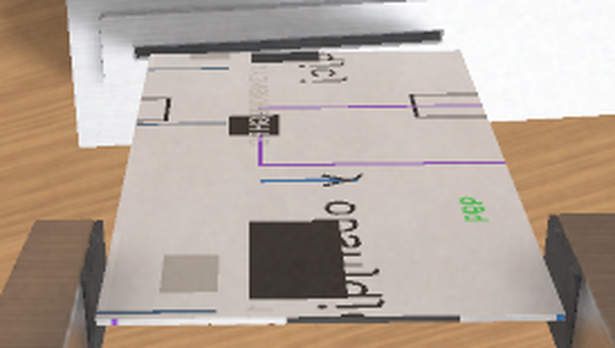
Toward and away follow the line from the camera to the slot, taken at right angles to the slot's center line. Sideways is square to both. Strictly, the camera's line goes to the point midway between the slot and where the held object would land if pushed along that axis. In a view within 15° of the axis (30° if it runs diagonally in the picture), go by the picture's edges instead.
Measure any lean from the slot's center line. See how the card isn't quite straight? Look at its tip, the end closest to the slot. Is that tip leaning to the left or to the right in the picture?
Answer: Right

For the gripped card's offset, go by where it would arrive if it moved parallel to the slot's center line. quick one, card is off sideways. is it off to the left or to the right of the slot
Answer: to the right

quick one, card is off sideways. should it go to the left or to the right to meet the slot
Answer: to the left

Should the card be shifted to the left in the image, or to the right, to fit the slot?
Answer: It should be shifted to the left.

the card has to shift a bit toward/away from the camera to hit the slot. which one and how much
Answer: toward, 1.3 mm

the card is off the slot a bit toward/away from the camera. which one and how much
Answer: away, 1.3 mm

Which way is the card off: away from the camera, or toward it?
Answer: away
